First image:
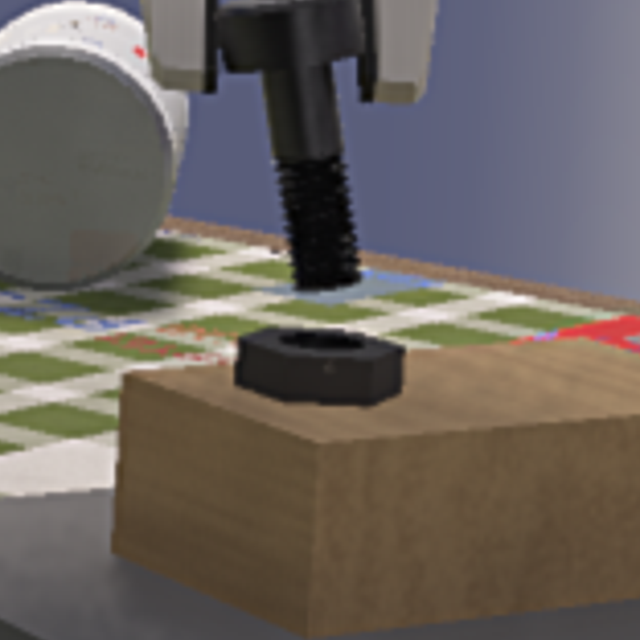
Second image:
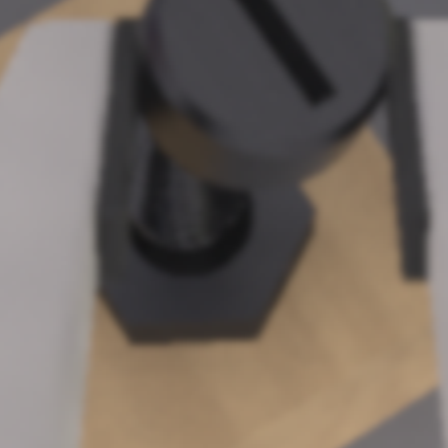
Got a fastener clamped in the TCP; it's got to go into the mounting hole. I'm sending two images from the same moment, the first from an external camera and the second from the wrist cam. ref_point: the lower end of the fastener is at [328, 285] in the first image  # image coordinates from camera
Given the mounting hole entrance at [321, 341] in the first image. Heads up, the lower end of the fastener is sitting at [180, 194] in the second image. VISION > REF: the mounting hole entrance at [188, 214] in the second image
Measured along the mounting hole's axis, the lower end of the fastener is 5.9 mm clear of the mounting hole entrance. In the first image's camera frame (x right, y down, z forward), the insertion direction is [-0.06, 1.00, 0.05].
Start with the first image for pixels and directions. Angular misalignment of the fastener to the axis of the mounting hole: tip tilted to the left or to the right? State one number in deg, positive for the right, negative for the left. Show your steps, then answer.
Tip at [328, 285]
20 mm back along its center line: [300, 98]
If it were straight, that would be at [339, 97]
The difference has a component of 39.0 px to the left
At about 9.53 px/mm, that's 39.0 / 9.53 = 4.1 mm
Its upper end leans asin(4.1 / 20) = 12° that way, so its tip points to the right
Answer: 12

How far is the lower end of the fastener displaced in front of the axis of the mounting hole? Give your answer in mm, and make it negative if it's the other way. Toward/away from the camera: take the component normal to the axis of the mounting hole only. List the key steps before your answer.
The first image: tip at [328, 285], mounting hole at [321, 341]
The second image: tip at [180, 194], mounting hole at [188, 214]
Let g be the gap along the axis, d the offset away from the first image's camera, and s the offset to the right in the first image
s ≈ 0.4 mm
In the first image it looks 5.9 mm out along the axis: 0.98 g + 0.19 d = 5.9
In the second image it looks 1.4 mm out along the axis: 0.33 g - 0.93 d + 0.15 s = 1.4
Solving: g = 5.9 mm, d = 0.7 mm
Answer: -0.7
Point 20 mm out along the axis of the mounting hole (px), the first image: [332, 153]
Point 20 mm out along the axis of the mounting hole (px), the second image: [181, 109]
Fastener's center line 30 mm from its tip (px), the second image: [271, 35]
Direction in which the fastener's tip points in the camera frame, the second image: [-0.20, 0.42, 0.88]
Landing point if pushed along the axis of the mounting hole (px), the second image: [182, 223]
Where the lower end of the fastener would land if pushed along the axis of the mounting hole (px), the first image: [324, 340]

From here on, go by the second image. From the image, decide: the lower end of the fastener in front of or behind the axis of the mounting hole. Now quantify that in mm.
In front, 0.6 mm

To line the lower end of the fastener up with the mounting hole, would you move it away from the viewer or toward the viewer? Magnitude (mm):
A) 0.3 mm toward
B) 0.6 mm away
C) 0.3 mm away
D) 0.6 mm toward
B
